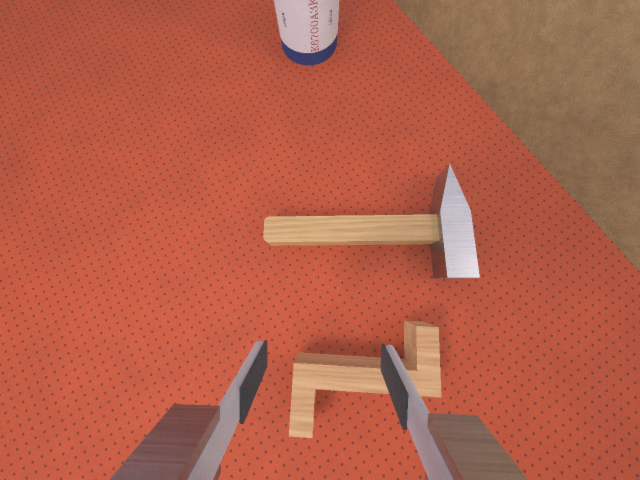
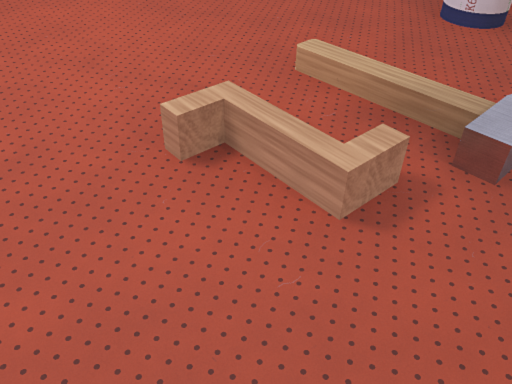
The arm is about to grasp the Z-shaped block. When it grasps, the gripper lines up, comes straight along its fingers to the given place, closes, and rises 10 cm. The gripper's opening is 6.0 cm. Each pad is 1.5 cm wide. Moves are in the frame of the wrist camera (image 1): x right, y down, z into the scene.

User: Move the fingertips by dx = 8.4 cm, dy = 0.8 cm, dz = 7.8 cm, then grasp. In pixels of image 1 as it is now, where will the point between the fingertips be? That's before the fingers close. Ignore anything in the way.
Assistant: (421, 320)

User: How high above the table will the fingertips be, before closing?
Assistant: 1.4 cm

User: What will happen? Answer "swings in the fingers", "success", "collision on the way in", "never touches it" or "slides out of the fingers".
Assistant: success

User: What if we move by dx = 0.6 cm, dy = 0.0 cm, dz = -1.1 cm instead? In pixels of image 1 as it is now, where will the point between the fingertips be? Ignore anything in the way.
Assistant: (336, 366)

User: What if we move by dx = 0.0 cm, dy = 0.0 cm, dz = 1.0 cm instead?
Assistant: (323, 346)
